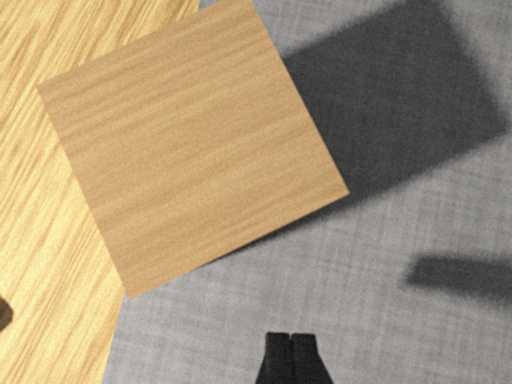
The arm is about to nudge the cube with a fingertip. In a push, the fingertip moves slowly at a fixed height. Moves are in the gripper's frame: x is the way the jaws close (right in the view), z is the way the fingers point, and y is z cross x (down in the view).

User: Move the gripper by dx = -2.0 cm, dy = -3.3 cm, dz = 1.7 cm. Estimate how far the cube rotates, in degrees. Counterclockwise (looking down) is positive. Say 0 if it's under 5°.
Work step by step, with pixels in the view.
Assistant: The push goes from (289, 347) to (226, 215).
In the view, it goes mostly up.
The center of mass is at (205, 160). Projected to the push's height, it's at (198, 151).
The push's line passes through the center of mass.
Pushing up, through the center of mass, slides it with almost no turn.
Answer: 0
